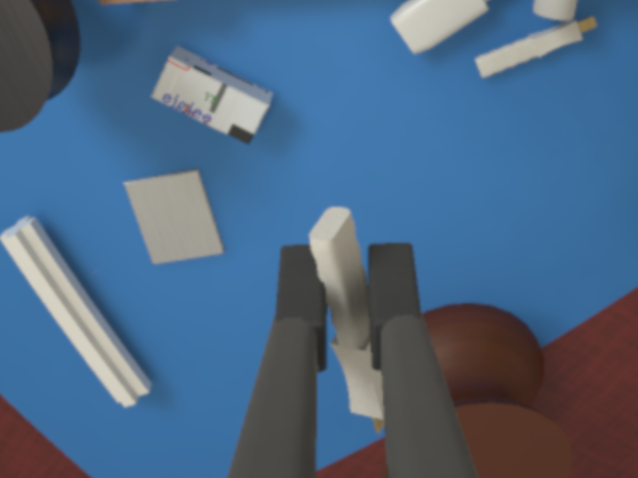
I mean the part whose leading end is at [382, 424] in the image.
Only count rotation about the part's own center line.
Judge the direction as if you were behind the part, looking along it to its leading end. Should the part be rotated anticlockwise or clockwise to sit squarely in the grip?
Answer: anticlockwise

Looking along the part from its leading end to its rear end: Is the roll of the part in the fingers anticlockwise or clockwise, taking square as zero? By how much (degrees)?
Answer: anticlockwise, 26°
